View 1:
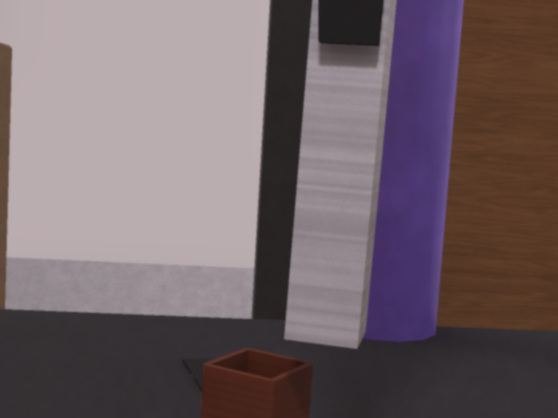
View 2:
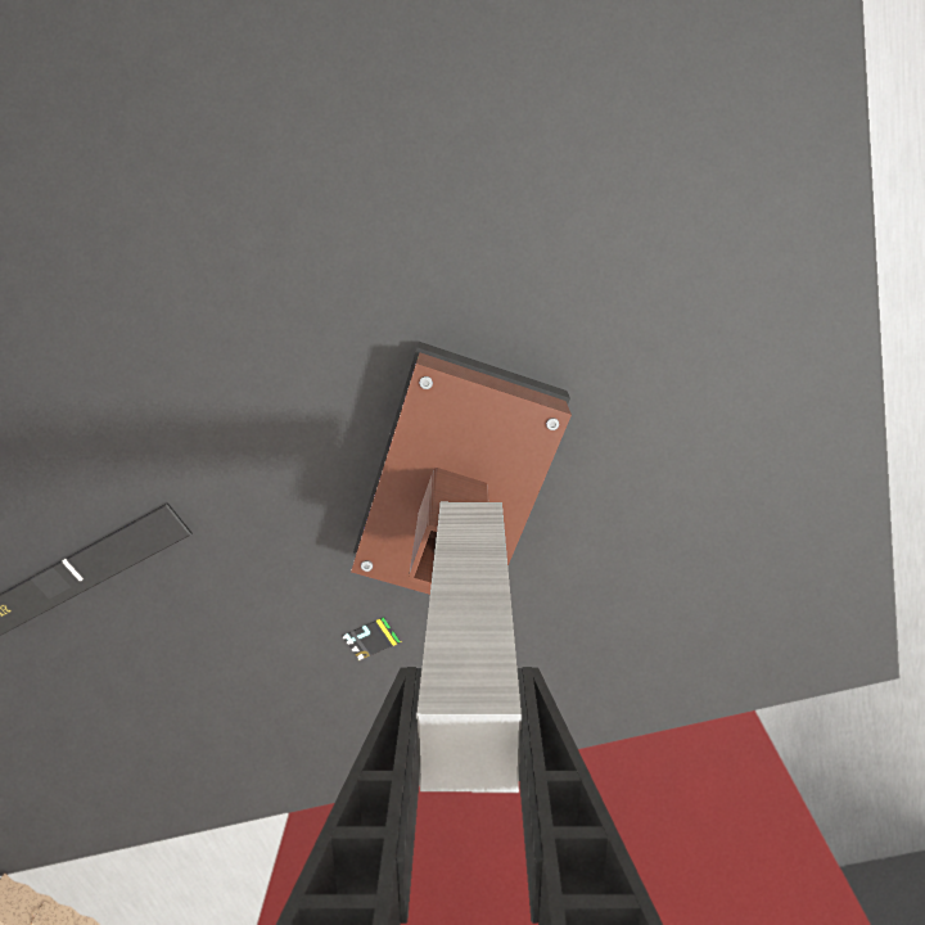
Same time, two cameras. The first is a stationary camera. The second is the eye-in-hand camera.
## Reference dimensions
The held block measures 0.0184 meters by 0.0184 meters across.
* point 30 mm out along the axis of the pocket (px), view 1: (265, 254)
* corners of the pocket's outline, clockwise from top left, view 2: (430, 530), (486, 546), (467, 593), (413, 577)
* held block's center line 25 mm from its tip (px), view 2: (470, 571)
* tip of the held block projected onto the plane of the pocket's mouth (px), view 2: (471, 512)
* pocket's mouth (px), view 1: (259, 363)

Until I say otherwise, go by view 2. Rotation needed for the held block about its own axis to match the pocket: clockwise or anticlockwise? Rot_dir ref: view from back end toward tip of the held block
clockwise
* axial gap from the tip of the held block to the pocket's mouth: 11 mm
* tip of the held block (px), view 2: (471, 529)

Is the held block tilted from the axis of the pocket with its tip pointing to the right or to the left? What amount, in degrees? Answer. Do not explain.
0°

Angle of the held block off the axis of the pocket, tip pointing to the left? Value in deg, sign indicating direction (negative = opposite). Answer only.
0

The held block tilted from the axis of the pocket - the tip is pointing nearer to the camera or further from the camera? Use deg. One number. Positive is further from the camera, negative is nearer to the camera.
1
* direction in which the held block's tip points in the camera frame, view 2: [0.01, -0.38, 0.92]
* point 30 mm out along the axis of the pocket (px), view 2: (447, 617)
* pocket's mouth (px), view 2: (449, 562)

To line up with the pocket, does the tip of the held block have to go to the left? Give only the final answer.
yes

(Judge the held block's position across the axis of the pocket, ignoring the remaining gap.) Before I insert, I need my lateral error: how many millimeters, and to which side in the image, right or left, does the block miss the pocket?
6 mm, right
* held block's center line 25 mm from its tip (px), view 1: (334, 241)

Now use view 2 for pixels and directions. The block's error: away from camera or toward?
Toward the camera.
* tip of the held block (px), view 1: (326, 336)
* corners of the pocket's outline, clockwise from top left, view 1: (210, 364), (248, 349), (306, 362), (271, 378)
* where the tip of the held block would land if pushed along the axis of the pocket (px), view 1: (323, 379)

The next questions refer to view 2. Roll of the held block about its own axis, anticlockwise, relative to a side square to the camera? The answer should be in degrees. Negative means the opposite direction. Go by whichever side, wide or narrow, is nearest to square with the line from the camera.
0

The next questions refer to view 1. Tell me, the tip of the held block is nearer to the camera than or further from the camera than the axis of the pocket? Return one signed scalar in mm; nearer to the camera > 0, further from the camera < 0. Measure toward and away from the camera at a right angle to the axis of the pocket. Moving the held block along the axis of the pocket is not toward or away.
10

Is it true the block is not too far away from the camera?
Yes
